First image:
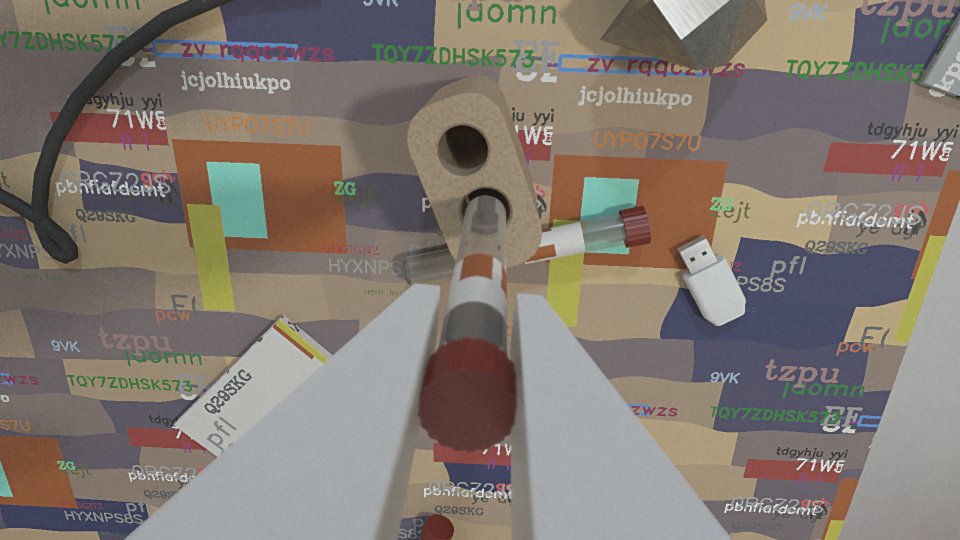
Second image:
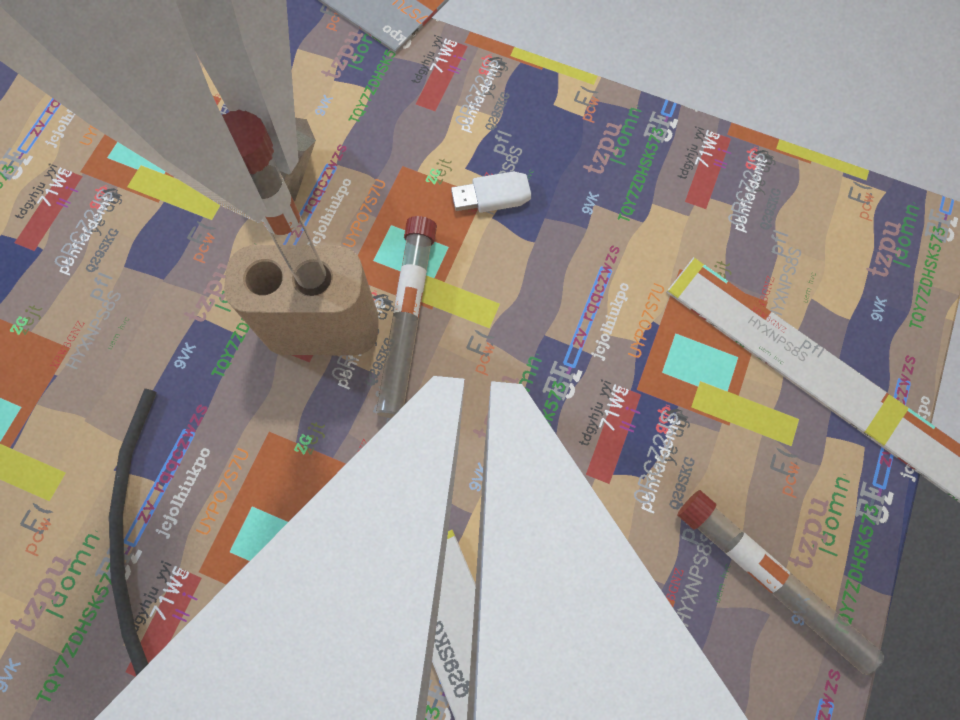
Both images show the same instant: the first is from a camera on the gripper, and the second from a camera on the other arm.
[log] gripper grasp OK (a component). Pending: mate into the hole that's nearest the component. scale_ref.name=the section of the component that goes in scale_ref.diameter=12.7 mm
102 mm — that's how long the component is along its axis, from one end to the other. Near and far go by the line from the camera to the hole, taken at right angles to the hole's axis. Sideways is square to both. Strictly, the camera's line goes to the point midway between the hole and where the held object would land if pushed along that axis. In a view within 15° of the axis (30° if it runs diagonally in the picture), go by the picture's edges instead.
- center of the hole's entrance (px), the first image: x=485, y=212
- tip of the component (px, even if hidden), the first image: x=485, y=214
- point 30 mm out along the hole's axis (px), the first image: x=482, y=245
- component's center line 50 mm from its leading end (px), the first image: x=479, y=278
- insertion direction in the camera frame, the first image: [0.04, -0.39, 0.92]
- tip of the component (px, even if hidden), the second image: x=311, y=275
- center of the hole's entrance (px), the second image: x=312, y=277
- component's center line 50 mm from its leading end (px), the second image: x=282, y=219
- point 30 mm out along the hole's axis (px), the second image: x=296, y=246
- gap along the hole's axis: 2.2 mm
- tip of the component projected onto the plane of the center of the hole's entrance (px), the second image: x=312, y=277
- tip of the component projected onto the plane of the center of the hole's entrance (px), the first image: x=485, y=212

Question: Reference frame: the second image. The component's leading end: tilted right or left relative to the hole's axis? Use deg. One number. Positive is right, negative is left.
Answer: 0

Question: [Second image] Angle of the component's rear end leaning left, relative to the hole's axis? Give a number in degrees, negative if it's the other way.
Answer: 0
